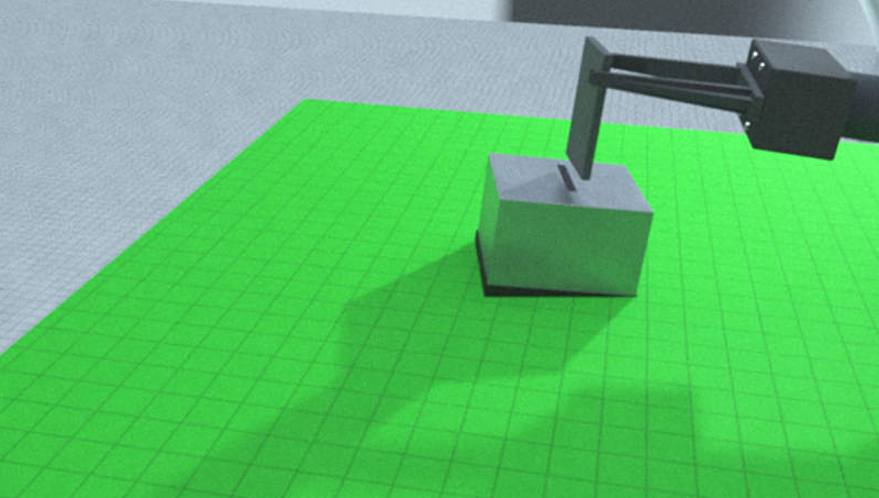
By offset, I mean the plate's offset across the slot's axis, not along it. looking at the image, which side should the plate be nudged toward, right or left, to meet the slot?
left
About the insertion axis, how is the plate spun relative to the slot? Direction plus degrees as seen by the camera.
CCW 3.1°
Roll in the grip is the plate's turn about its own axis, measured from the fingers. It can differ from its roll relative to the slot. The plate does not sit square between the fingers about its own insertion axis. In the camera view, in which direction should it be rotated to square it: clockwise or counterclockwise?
Clockwise
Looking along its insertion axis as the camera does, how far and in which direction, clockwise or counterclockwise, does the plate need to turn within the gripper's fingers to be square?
It needs to turn 14.8° clockwise in the fingers.
